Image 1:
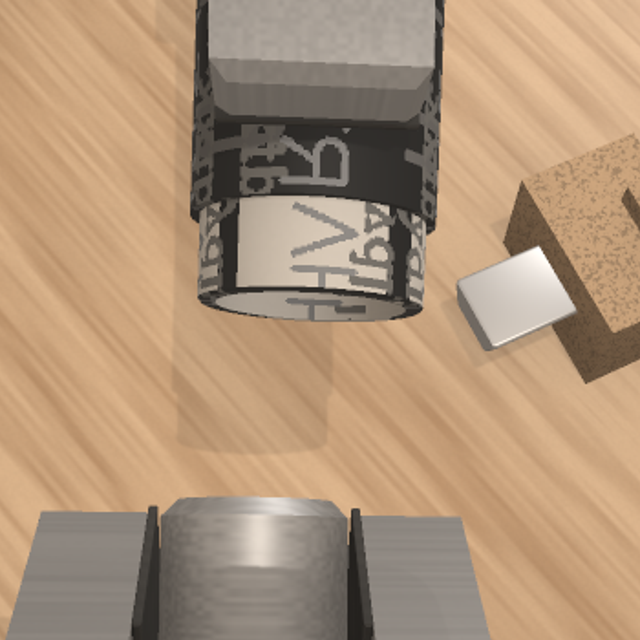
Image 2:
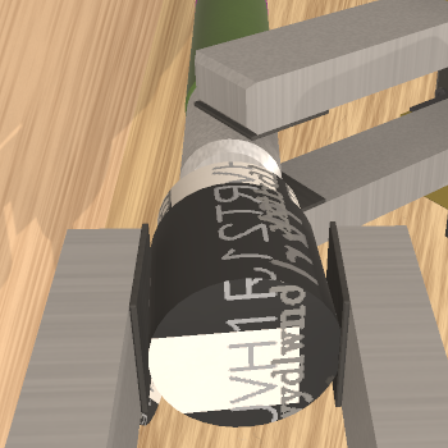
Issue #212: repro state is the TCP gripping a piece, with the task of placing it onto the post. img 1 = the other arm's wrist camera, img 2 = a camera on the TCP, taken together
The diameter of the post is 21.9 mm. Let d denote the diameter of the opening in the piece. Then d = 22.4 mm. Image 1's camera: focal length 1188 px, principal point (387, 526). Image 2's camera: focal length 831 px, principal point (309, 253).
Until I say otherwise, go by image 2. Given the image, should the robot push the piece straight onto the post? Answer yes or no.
No. Swing the piece's rear end 4° to the left, pivoting on its leading end. Shift the piece 6 mm further from the camera. Then push it straight on.

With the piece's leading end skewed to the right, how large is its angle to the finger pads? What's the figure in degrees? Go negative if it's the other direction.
-4

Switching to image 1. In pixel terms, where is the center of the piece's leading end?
(310, 307)

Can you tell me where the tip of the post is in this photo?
(255, 500)

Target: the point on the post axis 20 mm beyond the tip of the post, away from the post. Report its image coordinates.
(257, 330)

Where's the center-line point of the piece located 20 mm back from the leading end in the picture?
(316, 136)

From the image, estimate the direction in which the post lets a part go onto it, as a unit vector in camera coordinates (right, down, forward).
[-0.01, 1.00, -0.03]

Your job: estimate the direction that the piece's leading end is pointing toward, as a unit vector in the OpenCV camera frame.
[-0.04, 1.00, 0.04]

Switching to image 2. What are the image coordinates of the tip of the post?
(231, 189)

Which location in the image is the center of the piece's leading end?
(230, 224)

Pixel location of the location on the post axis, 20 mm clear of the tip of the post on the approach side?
(231, 243)

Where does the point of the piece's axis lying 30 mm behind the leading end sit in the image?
(243, 327)

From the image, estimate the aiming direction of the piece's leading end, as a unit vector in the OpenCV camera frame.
[-0.15, -0.56, 0.82]

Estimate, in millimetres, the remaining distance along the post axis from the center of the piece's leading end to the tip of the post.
23 mm

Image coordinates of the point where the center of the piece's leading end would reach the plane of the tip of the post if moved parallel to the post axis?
(230, 164)

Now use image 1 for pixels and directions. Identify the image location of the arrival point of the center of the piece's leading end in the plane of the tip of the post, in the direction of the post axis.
(308, 501)

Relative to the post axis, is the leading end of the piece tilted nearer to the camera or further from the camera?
Further

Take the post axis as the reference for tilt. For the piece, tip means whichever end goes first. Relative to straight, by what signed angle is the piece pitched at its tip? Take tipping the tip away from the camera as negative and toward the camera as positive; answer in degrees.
-4°

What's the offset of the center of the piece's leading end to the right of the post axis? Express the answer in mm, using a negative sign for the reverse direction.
+6

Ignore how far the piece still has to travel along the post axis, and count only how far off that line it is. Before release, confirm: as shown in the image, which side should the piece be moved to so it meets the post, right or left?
Left
